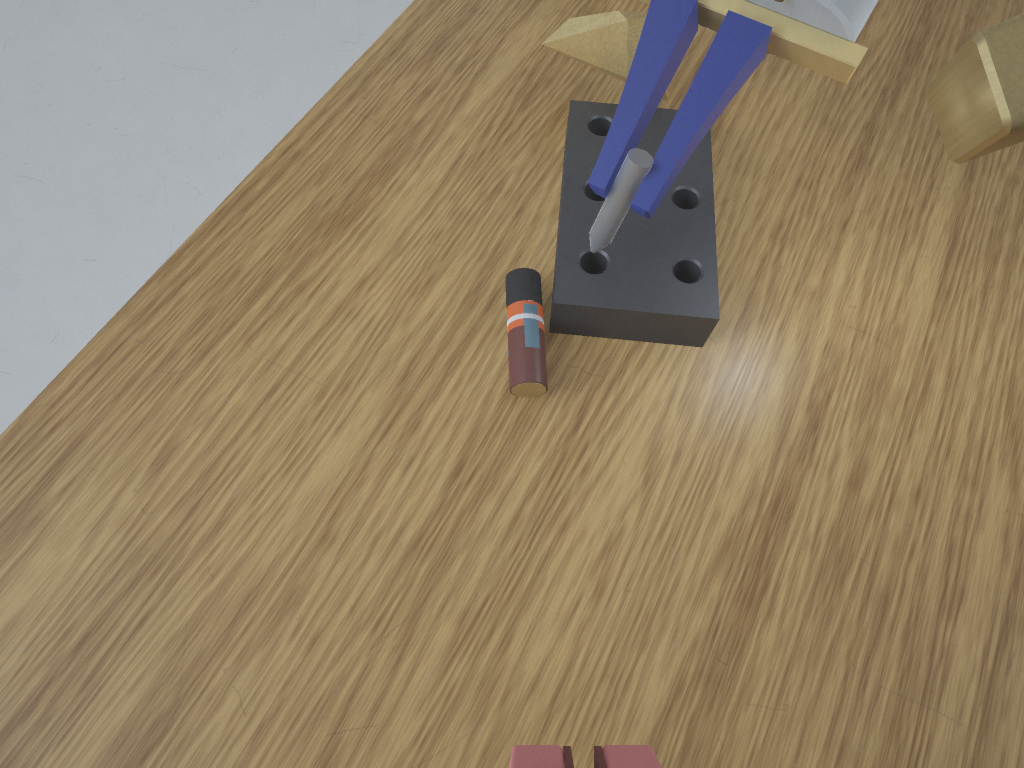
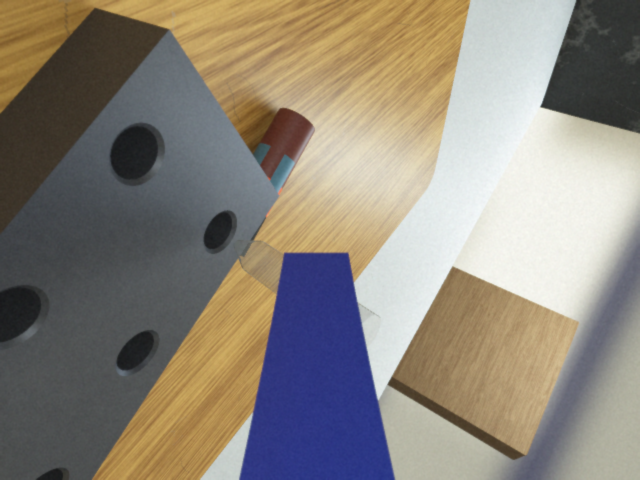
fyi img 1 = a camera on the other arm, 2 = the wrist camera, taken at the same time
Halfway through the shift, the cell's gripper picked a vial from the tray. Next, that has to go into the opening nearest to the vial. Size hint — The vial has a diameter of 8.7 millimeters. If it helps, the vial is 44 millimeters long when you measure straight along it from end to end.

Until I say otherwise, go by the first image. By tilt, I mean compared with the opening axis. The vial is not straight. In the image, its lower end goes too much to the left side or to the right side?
left

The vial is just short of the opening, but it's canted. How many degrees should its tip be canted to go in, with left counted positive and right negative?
-10.5°

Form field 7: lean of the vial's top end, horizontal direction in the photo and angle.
Right, 10.5°

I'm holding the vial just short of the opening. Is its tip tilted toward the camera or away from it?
Toward the camera.

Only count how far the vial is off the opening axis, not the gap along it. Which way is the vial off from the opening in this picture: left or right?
left
